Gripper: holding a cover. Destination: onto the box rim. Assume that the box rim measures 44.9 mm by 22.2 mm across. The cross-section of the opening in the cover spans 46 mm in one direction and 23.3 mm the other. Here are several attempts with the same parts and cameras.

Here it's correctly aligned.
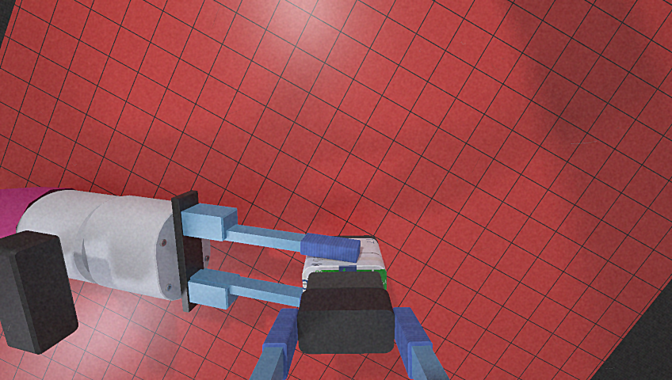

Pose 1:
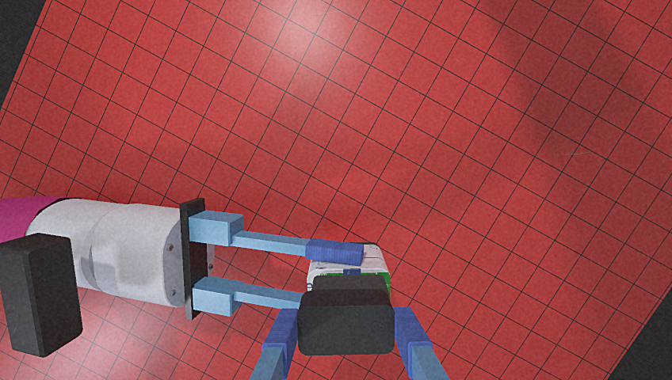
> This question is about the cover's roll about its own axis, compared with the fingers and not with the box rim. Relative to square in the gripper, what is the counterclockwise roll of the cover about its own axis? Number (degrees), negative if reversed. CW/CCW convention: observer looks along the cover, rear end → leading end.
0

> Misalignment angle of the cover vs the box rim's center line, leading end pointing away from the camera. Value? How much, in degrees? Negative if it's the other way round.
6

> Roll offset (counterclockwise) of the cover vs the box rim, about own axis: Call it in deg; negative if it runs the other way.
0

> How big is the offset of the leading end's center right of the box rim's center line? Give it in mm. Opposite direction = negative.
-3.1

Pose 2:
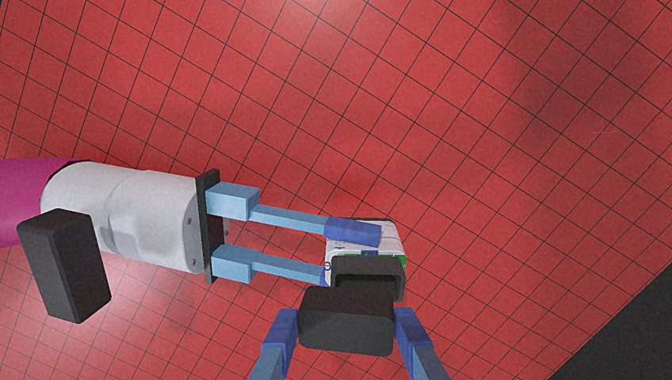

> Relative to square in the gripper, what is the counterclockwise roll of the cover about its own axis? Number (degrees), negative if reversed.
0

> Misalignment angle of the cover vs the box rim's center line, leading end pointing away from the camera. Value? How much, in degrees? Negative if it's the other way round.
2

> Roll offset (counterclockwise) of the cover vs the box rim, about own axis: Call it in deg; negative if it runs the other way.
2

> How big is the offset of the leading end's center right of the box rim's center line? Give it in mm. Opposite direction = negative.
-12.0

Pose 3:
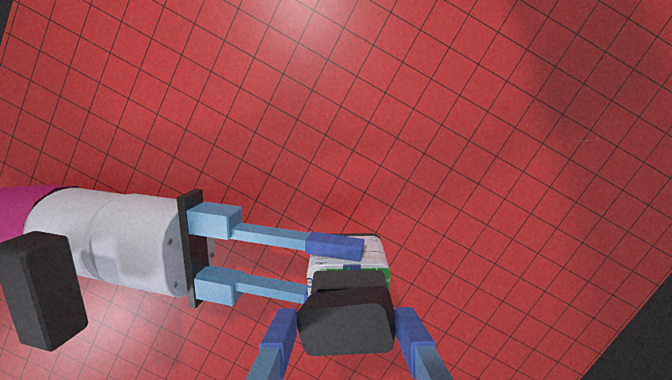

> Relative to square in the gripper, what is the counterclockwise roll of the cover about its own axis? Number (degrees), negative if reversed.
14

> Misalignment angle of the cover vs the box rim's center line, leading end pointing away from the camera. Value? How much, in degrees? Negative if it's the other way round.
8

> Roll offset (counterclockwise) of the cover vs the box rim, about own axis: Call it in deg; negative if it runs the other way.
15

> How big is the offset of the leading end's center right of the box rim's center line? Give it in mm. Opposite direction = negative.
0.3

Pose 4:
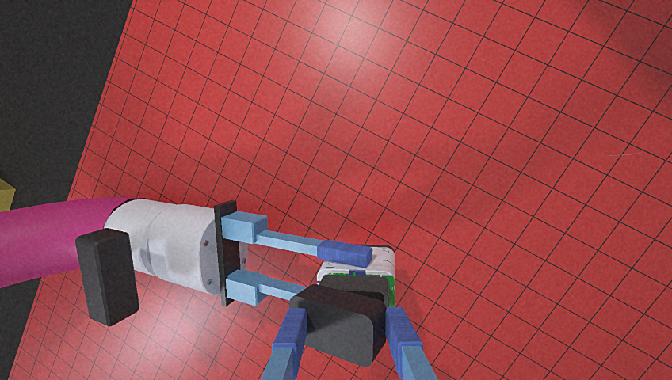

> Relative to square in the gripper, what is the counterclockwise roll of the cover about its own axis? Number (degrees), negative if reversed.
-2

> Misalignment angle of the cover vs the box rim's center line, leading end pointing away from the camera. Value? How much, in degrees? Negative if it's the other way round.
2

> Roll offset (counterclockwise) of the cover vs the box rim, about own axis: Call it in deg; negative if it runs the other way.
-2

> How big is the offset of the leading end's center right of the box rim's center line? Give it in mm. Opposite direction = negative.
-2.5

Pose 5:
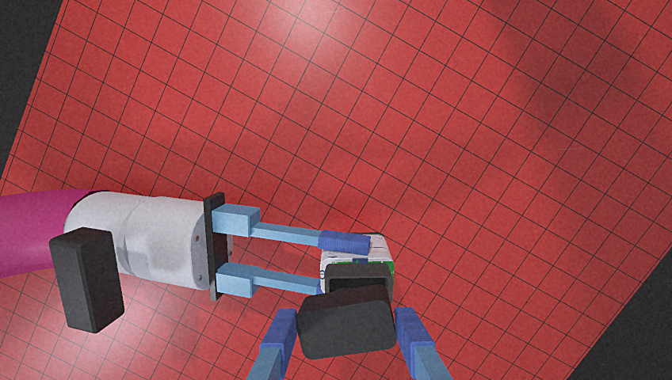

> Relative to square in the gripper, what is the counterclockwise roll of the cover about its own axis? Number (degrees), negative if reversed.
12

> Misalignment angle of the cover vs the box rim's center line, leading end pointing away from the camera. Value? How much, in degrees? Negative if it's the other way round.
9

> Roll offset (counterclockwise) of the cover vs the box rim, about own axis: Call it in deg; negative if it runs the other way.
12

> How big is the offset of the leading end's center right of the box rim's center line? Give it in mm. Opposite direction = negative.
-7.6

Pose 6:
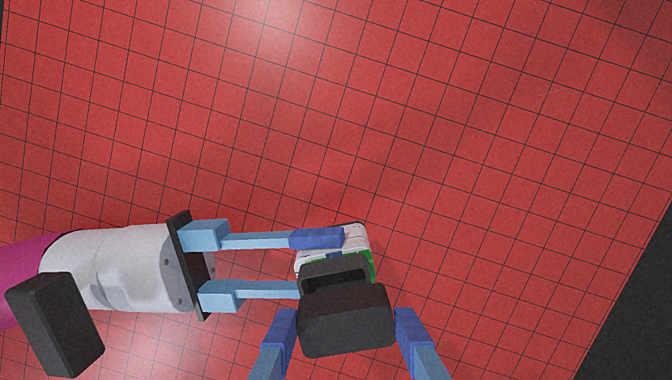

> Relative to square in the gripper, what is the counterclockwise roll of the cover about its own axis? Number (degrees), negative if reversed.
9

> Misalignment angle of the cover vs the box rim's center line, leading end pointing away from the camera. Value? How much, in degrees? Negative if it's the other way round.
-3

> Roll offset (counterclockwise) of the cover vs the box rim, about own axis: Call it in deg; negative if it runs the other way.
-2

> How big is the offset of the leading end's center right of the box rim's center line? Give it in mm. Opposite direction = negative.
5.3

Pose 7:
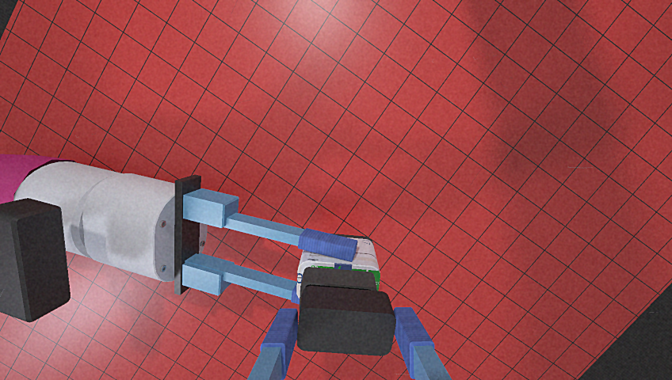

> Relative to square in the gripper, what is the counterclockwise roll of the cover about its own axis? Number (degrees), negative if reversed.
-7

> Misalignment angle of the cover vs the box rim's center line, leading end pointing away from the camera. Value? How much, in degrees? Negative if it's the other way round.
-1

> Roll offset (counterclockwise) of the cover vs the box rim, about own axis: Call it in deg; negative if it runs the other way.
-1

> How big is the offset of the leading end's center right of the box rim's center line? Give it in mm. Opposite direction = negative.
3.7
